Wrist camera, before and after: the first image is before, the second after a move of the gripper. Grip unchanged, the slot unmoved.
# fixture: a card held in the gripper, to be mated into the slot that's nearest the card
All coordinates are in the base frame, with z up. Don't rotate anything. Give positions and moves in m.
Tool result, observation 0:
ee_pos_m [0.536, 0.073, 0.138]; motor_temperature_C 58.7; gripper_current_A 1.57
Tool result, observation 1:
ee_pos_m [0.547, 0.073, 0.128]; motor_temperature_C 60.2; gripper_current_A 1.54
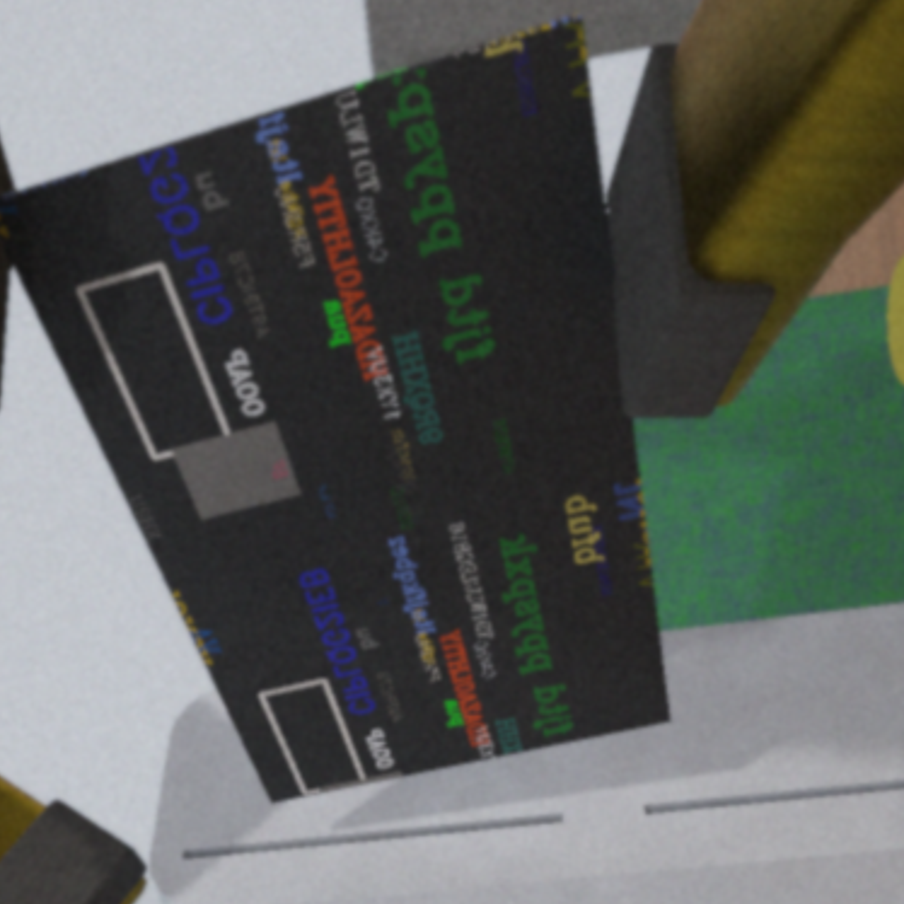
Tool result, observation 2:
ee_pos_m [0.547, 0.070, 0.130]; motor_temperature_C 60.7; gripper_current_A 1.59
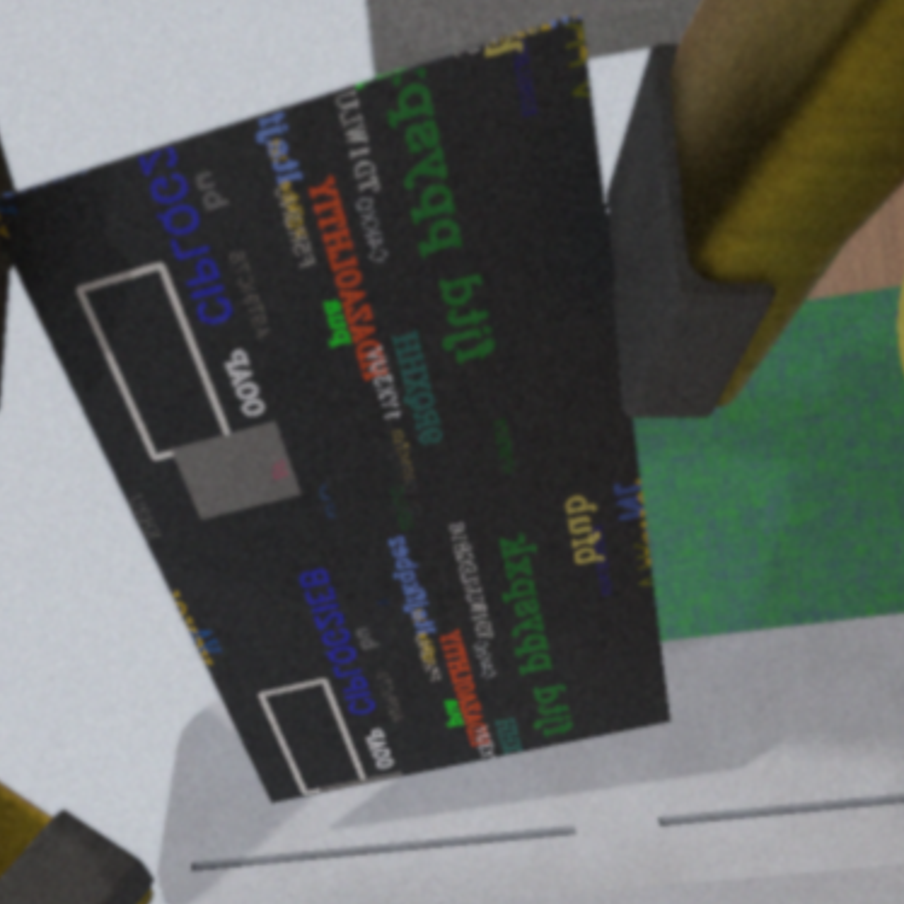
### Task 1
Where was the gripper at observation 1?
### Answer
[0.547, 0.073, 0.128]
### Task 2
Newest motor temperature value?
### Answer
60.7 C
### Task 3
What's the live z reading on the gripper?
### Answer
0.130 m
